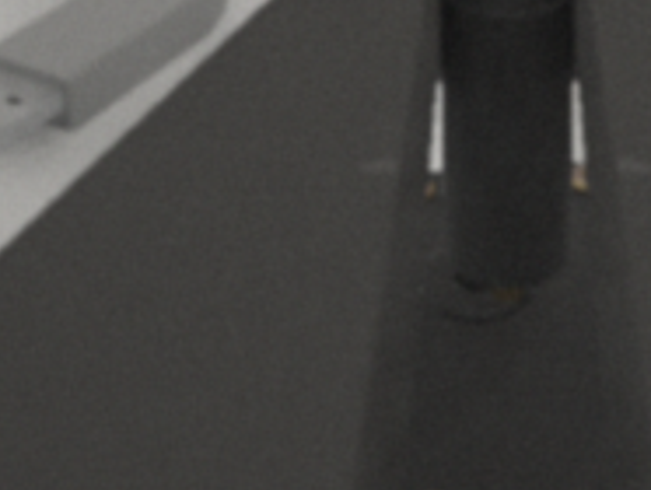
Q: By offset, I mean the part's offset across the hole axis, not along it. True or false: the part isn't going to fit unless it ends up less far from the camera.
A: False

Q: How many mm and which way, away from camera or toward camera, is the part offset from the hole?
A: 5 mm toward the camera.

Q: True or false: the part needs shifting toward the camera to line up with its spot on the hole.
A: False

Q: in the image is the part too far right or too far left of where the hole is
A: too far right

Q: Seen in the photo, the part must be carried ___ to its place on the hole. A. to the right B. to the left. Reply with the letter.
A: B
